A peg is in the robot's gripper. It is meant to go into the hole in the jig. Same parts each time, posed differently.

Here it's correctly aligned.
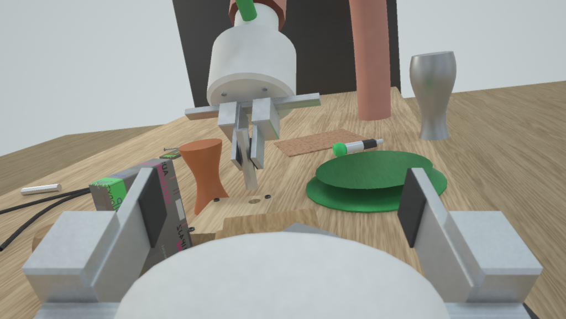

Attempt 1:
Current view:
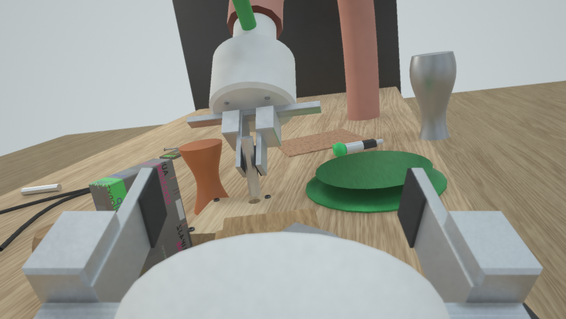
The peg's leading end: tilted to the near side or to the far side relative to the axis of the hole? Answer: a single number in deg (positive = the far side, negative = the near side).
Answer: 0
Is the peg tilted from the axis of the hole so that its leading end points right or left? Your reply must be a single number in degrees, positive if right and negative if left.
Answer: -1
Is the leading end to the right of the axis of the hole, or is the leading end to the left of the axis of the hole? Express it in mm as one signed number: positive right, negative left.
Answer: 1.6

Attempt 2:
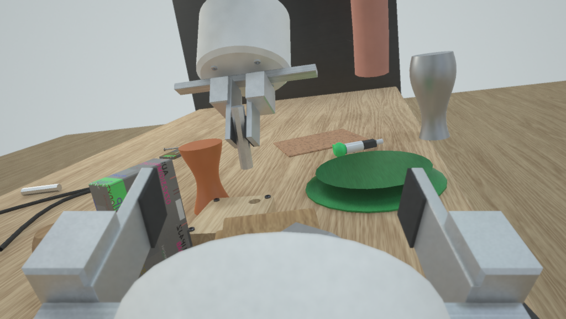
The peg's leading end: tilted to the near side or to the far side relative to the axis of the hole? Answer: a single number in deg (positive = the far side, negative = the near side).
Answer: 1
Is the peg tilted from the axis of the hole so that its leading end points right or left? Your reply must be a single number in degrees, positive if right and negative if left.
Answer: -1
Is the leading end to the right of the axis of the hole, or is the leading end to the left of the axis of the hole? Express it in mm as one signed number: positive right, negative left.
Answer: -1.1

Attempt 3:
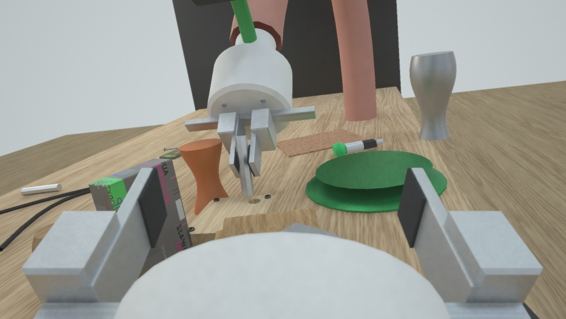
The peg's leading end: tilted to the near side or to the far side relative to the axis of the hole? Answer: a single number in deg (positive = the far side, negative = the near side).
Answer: -7
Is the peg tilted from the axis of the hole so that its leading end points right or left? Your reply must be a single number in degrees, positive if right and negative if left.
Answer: -3
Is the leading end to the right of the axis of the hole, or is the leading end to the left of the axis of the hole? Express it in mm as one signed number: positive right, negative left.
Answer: -3.9

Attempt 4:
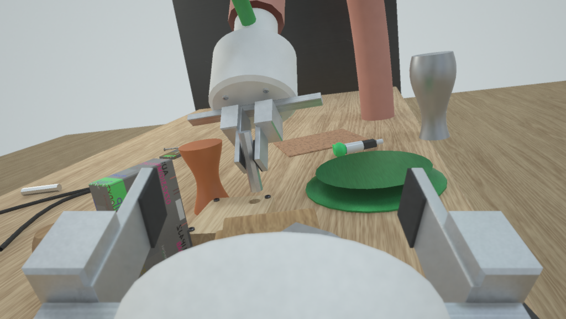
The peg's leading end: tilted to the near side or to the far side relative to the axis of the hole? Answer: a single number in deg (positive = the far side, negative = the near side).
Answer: -2
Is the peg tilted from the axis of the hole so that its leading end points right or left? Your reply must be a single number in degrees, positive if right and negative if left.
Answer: 2
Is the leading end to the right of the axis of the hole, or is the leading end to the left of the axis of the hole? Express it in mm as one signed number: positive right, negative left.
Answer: 3.4

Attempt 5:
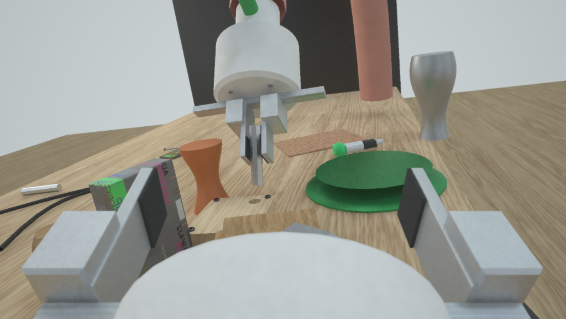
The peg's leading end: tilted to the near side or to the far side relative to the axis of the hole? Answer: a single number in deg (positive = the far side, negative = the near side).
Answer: -9
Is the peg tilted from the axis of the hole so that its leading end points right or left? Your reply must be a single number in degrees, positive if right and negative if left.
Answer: -7
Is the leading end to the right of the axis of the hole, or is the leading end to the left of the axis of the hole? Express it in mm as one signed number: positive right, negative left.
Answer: 4.8

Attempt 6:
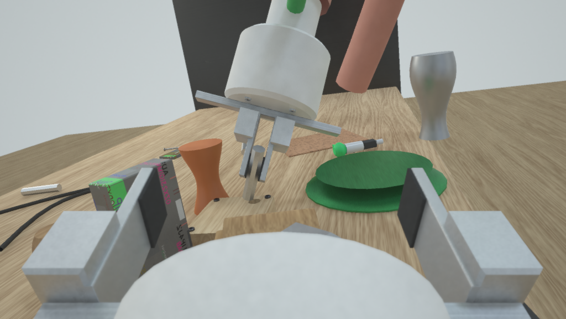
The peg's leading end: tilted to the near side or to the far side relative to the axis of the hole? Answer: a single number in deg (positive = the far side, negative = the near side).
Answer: 23
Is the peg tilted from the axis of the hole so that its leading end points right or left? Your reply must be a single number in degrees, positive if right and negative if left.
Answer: -17
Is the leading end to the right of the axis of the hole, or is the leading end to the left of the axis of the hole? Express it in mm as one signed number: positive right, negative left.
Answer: -4.4

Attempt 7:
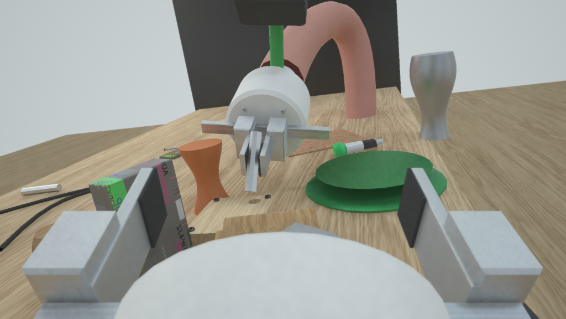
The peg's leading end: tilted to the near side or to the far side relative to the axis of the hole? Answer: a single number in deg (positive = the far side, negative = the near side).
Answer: -25
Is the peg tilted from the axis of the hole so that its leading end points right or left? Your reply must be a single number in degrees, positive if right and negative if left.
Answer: -16
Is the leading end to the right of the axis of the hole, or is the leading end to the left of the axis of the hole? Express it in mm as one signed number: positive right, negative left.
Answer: -1.5
